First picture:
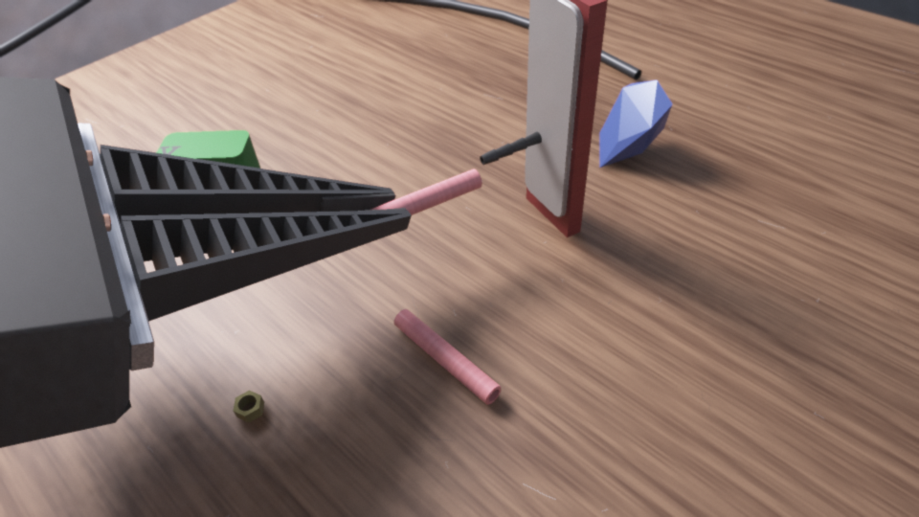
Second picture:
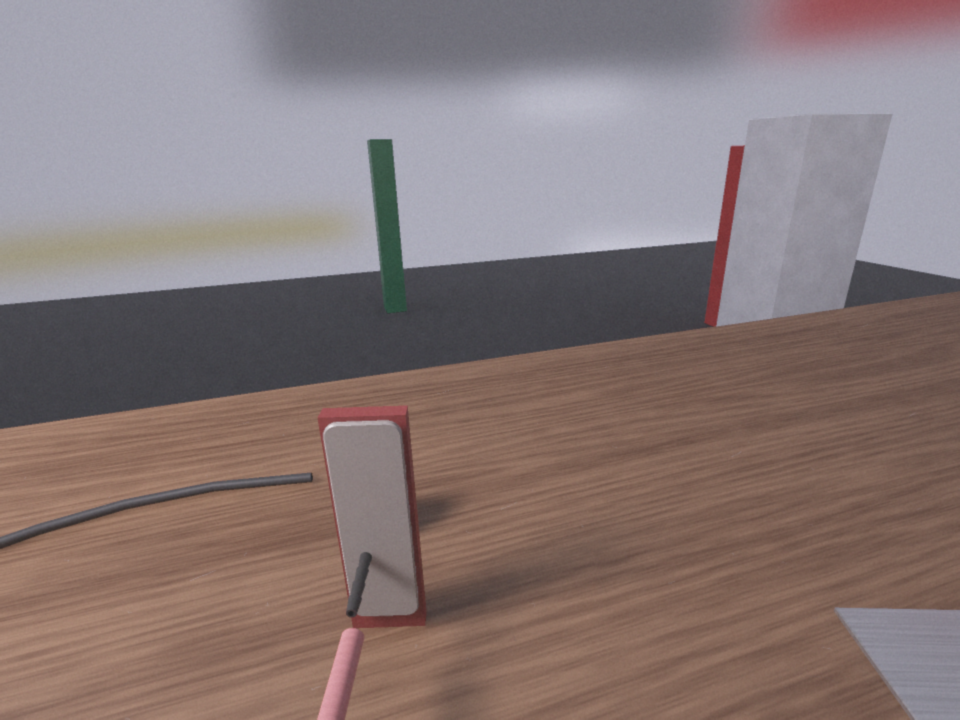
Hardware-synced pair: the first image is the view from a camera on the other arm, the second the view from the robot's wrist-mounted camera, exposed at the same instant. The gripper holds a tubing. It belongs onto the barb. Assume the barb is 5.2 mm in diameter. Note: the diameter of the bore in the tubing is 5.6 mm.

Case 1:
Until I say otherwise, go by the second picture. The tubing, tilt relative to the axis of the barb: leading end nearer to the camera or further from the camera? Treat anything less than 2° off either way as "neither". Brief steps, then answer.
If it were straight, the tubing would be seen about 52° from end-on
It's seen about 52° from end-on
Its rear end leans 52 - 52 = 0°
Answer: neither
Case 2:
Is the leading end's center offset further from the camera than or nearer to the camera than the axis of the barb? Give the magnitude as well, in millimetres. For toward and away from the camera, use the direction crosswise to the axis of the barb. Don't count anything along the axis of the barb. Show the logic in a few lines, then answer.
The second picture: leading end at (353, 635), barb at (351, 613)
The first picture: leading end at (477, 178), barb at (482, 160)
Let g be the gap along the axis, d the offset away from the second picture's camera, and s the offset to the right in the second picture
s ≈ 2.7 mm
In the second picture it looks 7.0 mm out along the axis: 0.76 g + 0.65 d - 0.01 s = 7.0
In the first picture it looks 6.2 mm across the axis (down is positive): 0.51 d + 0.86 s = 6.2
Solving: g = 2.7 mm, d = 7.6 mm
Answer: Further, 7.6 mm
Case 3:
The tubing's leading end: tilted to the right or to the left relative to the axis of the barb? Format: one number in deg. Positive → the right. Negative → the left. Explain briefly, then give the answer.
Leading end at (353, 635)
20 mm back along its center line: (339, 688)
If it were straight, that would be at (340, 689)
The difference has a component of 1.1 px to the left
At about 3.04 px/mm, that's 1.1 / 3.04 = 0.4 mm
Its rear end leans asin(0.4 / 20) = 1° that way, so its leading end points to the right
Answer: 1
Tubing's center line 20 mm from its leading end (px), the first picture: (435, 194)
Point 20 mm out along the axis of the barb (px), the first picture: (440, 177)
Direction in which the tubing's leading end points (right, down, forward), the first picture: [0.87, -0.38, 0.31]
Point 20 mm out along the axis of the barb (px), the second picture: (338, 664)
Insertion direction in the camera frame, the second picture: [-0.02, -0.38, 0.93]
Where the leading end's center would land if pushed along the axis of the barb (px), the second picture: (355, 629)
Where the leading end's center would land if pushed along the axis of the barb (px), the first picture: (483, 175)
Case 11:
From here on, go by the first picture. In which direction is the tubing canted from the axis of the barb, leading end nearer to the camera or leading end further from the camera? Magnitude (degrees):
0°
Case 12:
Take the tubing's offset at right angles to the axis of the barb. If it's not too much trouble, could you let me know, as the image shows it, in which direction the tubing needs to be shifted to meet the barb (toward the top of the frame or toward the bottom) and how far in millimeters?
Toward the top of the frame, 6.1 mm
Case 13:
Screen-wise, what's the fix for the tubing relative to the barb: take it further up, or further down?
Take it further up on the screen.
